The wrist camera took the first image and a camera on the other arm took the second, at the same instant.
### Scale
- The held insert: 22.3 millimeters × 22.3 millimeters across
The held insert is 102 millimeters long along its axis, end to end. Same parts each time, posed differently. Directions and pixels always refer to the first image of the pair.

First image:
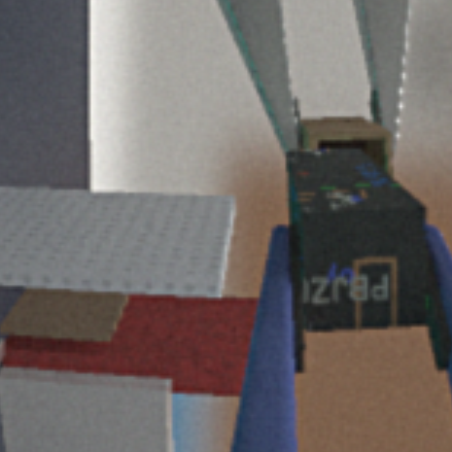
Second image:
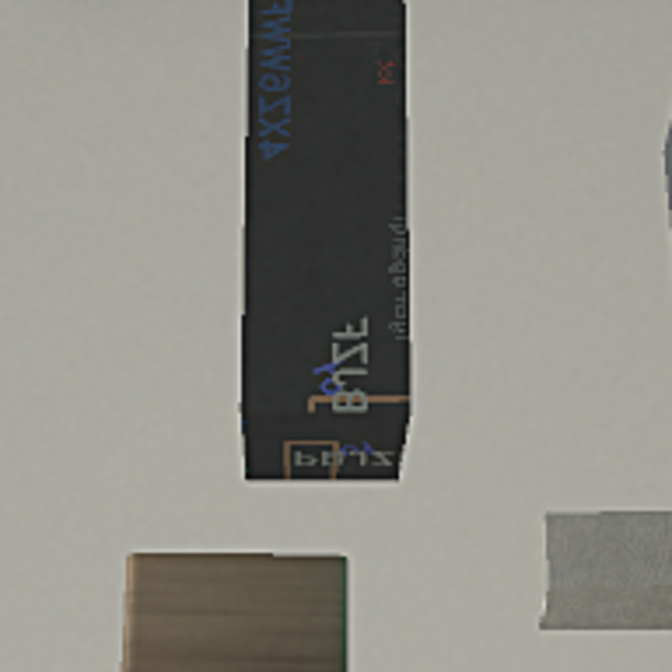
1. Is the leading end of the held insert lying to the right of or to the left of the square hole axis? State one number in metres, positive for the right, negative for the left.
-0.0110
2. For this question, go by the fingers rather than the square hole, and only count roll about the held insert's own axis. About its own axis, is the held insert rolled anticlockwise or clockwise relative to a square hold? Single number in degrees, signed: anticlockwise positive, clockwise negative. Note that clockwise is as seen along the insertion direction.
+2
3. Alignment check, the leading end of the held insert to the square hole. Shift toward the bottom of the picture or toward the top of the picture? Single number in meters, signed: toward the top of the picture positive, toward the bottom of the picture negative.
+0.0010
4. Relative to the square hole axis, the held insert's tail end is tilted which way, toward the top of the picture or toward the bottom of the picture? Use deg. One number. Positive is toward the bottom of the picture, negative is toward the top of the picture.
0
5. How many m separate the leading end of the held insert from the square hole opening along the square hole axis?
0.0214 m

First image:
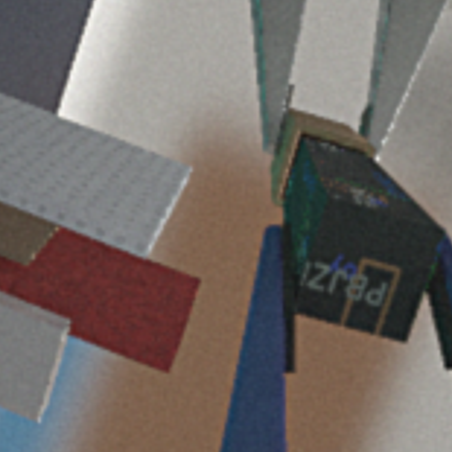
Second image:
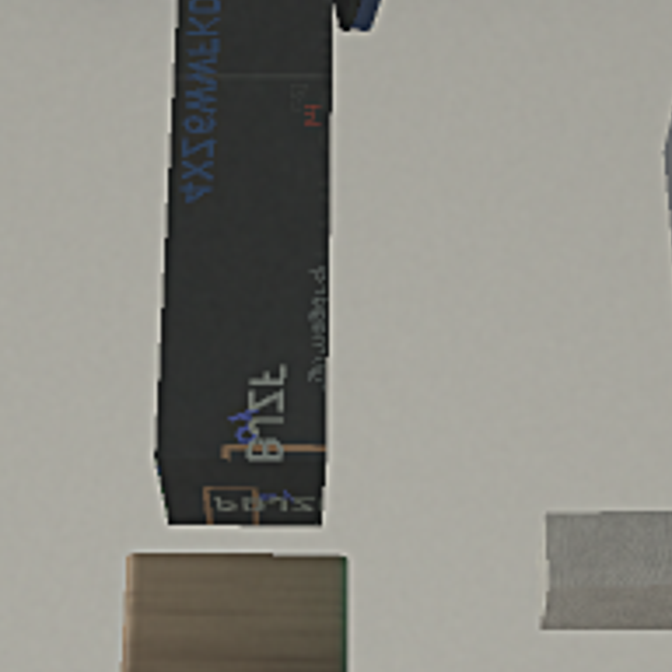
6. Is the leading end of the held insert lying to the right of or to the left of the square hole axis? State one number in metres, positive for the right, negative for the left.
0.0000
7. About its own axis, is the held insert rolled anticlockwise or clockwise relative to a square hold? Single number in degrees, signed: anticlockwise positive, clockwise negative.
-16
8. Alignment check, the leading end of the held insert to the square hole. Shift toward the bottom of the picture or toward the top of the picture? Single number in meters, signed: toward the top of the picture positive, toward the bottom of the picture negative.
0.0000
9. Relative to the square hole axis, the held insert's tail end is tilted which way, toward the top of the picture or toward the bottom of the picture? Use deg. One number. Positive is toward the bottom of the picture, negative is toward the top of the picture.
0
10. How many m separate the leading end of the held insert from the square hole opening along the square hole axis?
0.0141 m

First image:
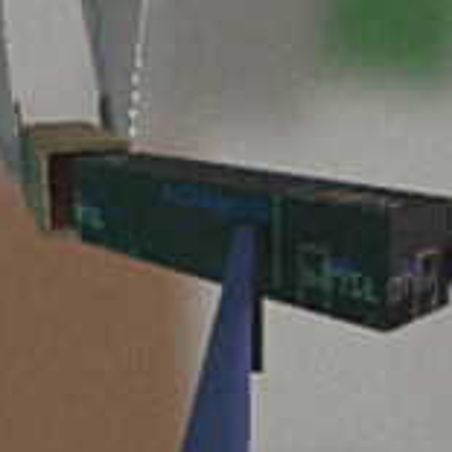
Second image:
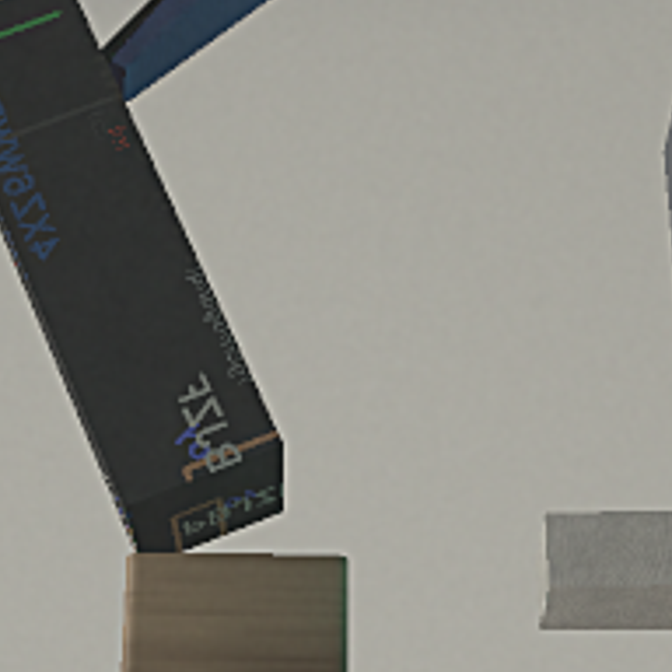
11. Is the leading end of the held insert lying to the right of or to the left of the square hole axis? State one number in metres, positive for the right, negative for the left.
+0.0046
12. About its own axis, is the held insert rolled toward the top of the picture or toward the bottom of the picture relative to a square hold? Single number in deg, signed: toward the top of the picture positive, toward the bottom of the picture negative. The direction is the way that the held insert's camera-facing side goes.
0
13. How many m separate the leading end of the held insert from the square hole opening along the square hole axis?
0.0118 m

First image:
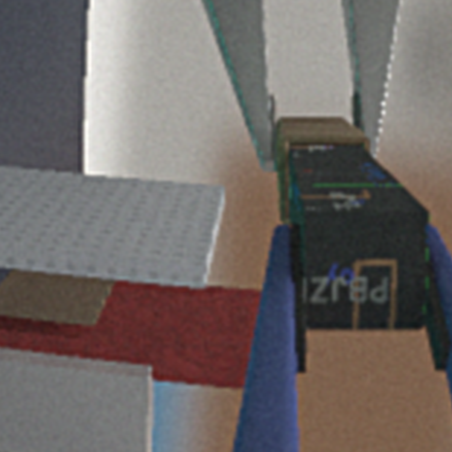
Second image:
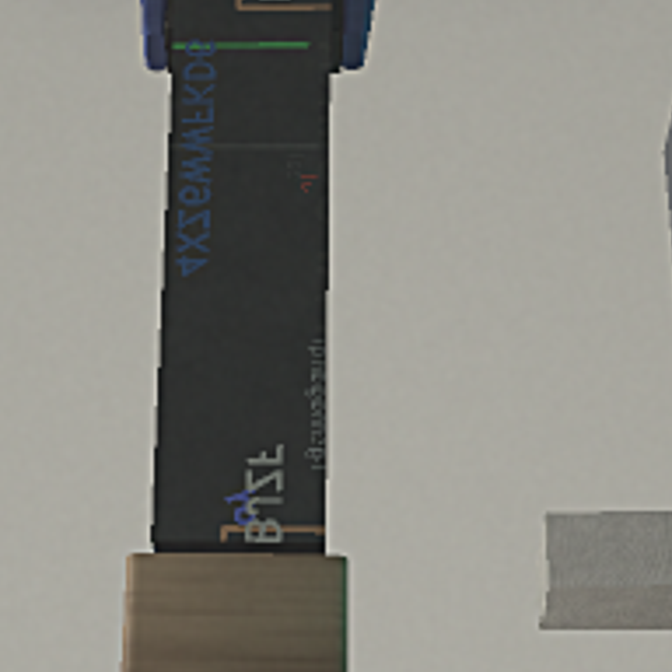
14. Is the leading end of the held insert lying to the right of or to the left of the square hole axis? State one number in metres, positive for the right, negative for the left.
0.0000
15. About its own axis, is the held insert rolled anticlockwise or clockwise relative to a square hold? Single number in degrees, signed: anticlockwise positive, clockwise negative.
0
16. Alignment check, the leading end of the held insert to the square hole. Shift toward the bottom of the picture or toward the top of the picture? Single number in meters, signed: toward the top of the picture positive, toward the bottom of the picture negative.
0.0000
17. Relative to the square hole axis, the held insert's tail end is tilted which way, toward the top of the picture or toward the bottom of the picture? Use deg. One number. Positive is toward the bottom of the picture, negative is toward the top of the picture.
0
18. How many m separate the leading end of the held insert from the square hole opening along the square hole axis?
0.0027 m

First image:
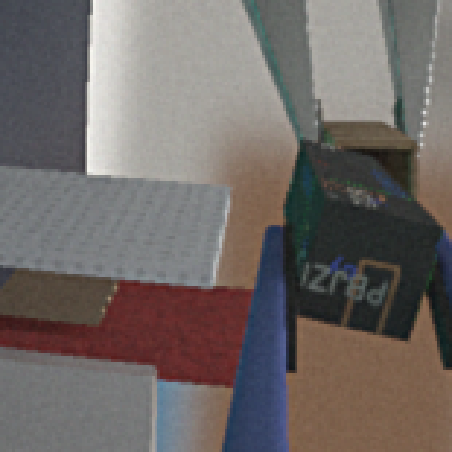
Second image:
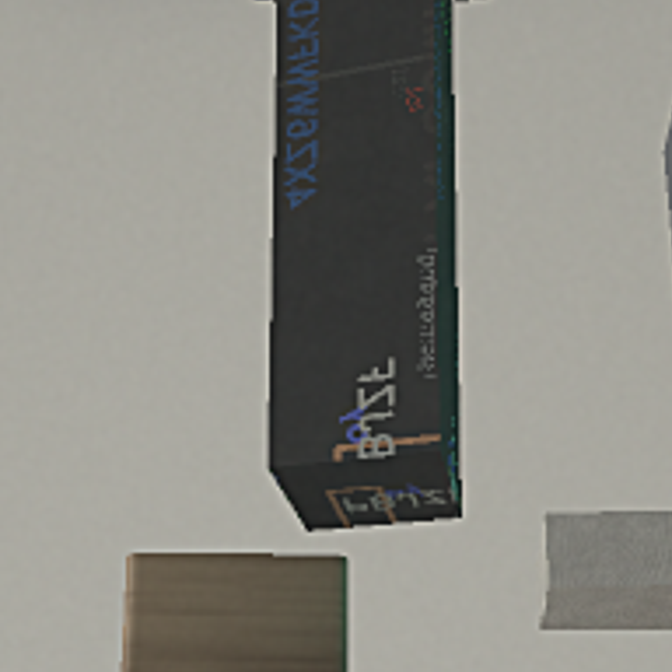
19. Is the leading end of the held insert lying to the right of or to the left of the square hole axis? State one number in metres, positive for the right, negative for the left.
-0.0171
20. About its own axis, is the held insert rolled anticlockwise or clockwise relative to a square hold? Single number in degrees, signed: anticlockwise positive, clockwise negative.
-15
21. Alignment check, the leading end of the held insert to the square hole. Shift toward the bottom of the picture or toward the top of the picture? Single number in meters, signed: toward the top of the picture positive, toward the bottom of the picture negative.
-0.0023
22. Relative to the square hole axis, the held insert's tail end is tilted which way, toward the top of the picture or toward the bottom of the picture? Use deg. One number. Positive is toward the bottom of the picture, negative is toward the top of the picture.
0
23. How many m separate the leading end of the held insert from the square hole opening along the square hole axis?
0.0133 m
